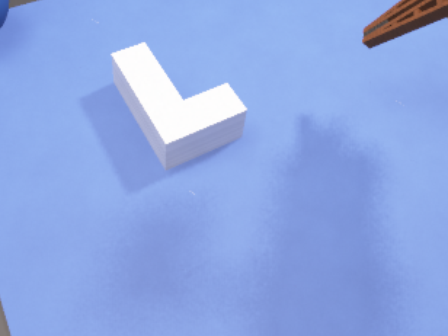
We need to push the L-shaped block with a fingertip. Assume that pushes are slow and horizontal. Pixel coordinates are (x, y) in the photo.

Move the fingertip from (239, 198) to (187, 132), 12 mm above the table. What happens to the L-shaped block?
It slides along with almost no turn.
